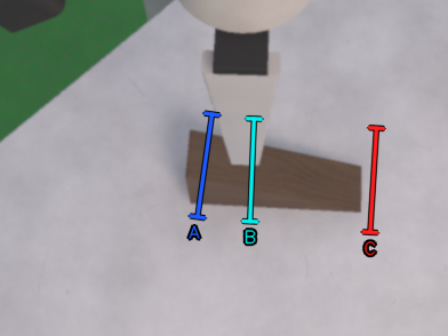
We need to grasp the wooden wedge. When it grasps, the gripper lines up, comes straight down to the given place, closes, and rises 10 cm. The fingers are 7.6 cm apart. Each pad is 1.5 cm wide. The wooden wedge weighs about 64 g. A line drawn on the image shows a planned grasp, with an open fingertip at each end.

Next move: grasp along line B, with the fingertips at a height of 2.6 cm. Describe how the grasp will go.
It's held firmly, and lifts cleanly.
